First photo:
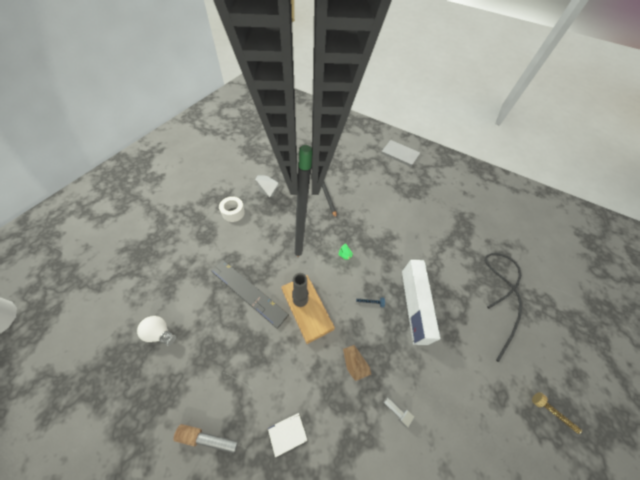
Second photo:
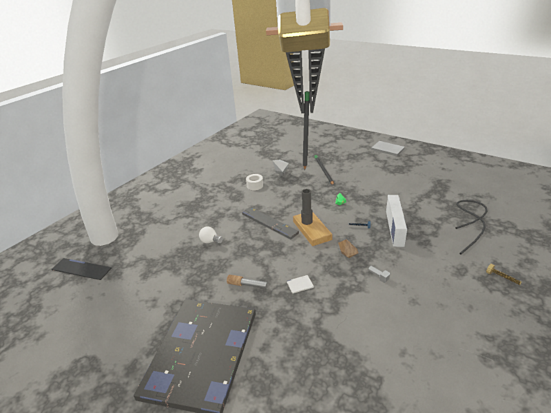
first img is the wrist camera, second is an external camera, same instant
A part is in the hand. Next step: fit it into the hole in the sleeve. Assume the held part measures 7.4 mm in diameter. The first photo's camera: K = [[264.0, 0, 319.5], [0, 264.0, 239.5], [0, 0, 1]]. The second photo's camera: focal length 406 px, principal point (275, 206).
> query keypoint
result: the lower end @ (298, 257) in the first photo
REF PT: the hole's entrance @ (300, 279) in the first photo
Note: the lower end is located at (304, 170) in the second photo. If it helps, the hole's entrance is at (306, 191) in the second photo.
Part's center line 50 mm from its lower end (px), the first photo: (300, 228)
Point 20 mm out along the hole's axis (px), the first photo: (300, 271)
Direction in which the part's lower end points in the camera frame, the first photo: [-0.10, 0.50, 0.86]
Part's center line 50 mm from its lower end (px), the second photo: (305, 141)
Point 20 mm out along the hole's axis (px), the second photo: (306, 180)
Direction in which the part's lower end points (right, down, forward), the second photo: [0.02, 0.80, 0.60]
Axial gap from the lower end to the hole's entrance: 34.2 mm
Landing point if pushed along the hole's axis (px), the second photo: (305, 188)
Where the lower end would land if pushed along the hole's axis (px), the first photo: (298, 272)
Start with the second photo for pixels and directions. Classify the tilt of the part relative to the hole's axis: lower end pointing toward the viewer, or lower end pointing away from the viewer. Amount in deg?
Away, 2 degrees
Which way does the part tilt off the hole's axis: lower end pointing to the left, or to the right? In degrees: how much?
Left, 3 degrees
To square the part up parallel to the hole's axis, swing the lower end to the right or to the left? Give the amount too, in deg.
Right, 3 degrees
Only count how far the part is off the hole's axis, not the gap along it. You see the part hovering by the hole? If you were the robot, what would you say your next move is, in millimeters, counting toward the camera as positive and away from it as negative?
+7.3 mm
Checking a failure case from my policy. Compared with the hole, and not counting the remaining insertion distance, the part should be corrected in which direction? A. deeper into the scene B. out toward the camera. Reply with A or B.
B
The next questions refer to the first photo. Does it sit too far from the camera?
Yes.
